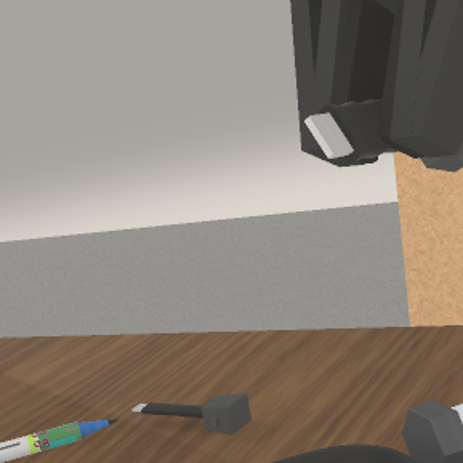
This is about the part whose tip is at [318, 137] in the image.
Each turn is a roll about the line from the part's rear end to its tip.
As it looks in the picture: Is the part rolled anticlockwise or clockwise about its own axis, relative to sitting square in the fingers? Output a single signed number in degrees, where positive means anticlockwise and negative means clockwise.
+30
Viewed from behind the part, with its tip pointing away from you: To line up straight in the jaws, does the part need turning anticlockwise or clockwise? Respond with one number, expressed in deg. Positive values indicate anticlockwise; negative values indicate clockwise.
+30
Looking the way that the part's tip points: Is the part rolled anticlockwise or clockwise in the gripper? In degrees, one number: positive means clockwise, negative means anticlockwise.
+30
